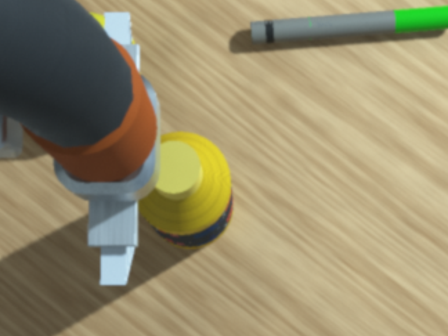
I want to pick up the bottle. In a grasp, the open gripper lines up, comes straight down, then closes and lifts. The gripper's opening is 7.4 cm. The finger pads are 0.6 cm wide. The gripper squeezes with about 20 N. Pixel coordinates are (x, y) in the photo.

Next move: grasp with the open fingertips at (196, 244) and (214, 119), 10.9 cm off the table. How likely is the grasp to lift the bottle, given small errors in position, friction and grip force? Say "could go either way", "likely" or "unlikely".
could go either way
